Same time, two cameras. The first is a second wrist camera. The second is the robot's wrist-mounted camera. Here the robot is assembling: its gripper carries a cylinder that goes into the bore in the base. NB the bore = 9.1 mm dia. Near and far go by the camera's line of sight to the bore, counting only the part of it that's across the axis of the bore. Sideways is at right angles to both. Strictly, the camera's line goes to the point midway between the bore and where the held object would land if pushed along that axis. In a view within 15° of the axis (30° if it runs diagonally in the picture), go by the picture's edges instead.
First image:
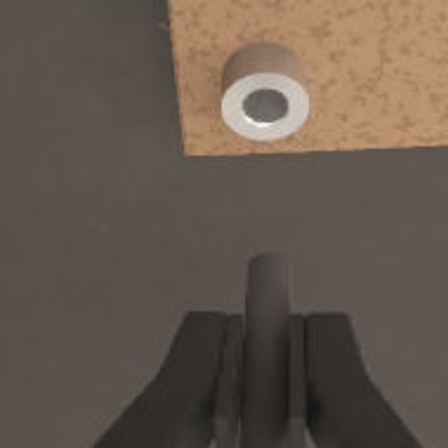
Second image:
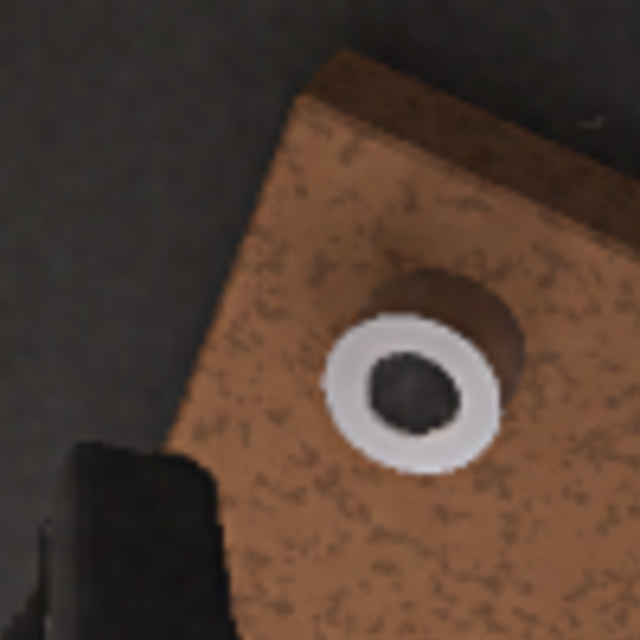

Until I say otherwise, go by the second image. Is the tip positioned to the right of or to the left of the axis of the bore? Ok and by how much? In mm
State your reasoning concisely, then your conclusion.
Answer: Tip at [175, 491], bore at [410, 396]
Gap along the axis ≈ 29.7 mm
Pushed straight in, it lands at [291, 331]
Its miss has a component of 135.5 px left
Scale that way ≈ 10.25 px/mm
Offset = 135.5 / 10.25 = 13.2 mm
Answer: Left, 13.2 mm
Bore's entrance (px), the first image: [265, 107]
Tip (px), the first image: [269, 266]
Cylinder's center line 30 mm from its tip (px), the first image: [265, 410]
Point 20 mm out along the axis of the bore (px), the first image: [269, 179]
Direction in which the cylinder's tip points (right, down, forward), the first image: [0.01, -0.64, 0.77]
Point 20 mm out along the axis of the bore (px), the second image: [346, 507]
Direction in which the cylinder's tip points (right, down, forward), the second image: [0.42, -0.47, 0.78]
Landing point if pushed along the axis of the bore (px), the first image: [263, 155]
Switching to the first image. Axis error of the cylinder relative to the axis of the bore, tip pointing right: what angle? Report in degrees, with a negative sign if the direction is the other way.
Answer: 4
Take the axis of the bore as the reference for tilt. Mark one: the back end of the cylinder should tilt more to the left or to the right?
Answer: right
